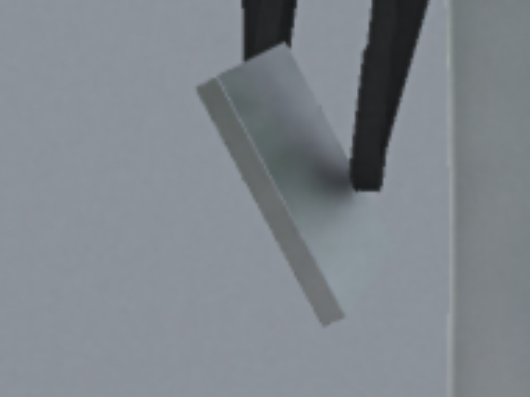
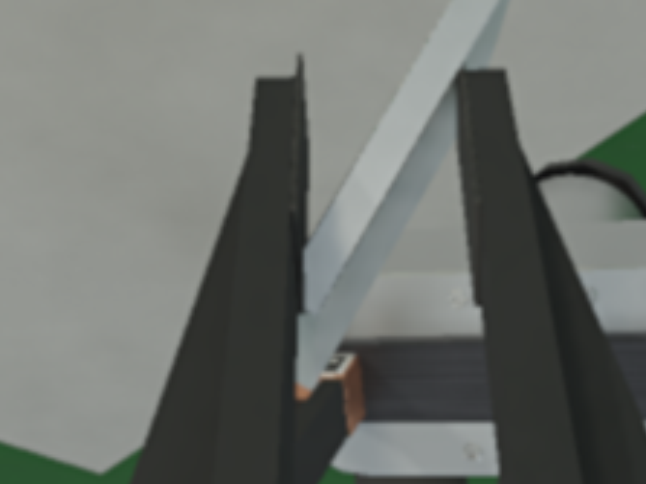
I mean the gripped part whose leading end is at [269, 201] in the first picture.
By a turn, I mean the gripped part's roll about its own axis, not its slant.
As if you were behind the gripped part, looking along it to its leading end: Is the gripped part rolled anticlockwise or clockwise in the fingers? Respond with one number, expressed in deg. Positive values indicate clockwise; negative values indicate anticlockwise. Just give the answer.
+31
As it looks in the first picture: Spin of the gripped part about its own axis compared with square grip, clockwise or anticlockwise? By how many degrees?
Anticlockwise, 31°
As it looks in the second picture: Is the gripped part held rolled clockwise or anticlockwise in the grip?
Clockwise
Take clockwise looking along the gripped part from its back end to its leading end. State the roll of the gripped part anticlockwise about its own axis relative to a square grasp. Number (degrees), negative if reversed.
-31
